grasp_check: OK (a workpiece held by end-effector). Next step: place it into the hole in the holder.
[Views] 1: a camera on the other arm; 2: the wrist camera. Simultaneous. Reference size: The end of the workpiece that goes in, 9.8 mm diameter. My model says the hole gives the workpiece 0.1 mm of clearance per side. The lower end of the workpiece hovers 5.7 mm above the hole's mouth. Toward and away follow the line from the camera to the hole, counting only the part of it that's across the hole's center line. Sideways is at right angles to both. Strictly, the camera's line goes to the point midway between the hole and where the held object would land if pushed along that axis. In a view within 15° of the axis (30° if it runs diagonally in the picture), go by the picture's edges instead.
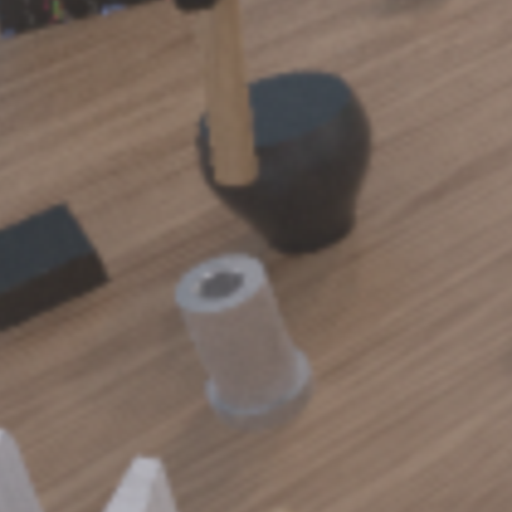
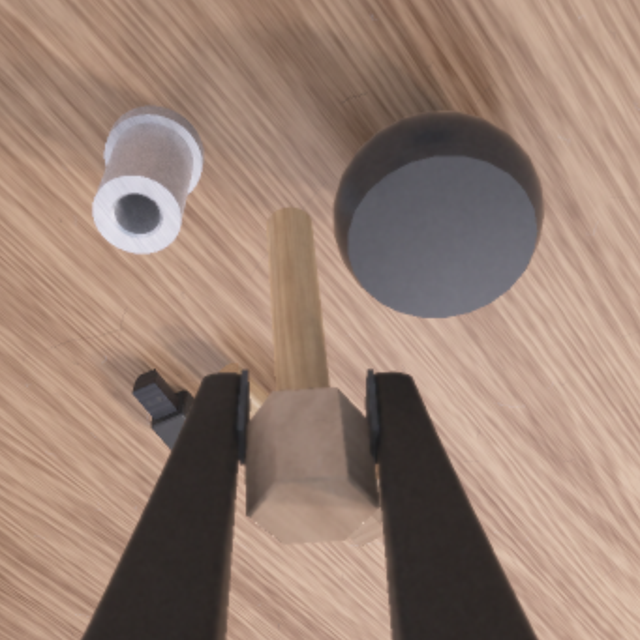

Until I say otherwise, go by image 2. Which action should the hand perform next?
Swing the workpiece's rear end 6.5 deg left and 7.9 deg closer to the camera, pivoting on its tip. Shift the workpiece 32.5 mm left and 8.4 mm farther from the camera. Then slide it straight in.
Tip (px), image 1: [235, 176]
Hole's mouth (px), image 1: [219, 283]
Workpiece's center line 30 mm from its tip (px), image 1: [221, 51]
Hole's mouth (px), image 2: [136, 215]
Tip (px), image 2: [289, 225]
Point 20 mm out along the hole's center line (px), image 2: [122, 265]
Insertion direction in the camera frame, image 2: [0.02, -0.66, 0.75]
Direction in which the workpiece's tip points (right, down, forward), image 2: [-0.06, -0.77, 0.64]
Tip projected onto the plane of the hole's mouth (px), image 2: [290, 212]
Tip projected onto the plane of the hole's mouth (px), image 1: [242, 197]
